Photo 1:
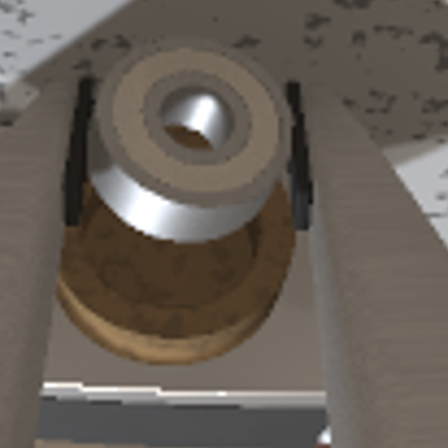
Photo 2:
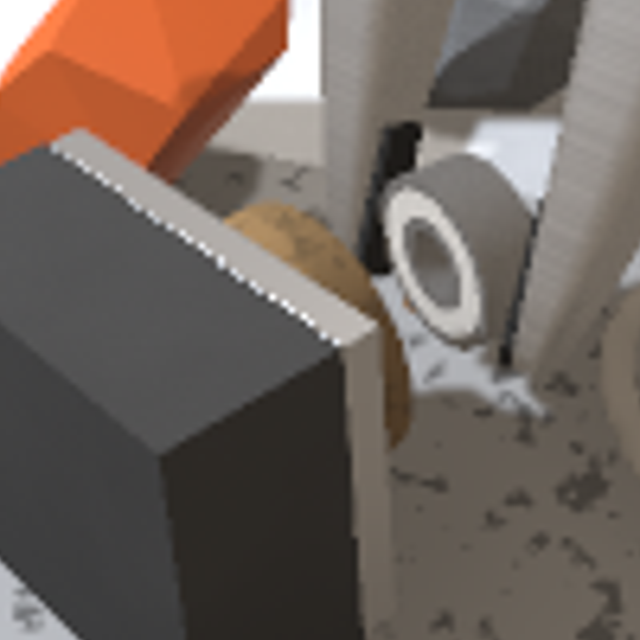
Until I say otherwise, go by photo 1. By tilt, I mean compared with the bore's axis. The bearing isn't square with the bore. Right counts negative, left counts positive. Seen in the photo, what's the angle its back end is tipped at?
-8.5°

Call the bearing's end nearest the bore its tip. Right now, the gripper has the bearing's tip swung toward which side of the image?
Left

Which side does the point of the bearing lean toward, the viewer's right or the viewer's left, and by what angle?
The viewer's left, 8.5°
